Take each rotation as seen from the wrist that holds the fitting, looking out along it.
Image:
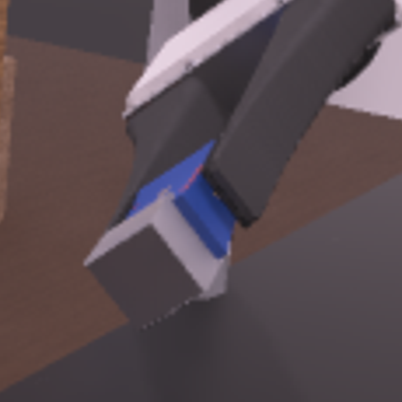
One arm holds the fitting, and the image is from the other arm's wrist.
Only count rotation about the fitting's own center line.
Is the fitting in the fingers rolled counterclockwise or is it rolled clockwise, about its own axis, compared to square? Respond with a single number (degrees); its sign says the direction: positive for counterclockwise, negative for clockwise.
0.0
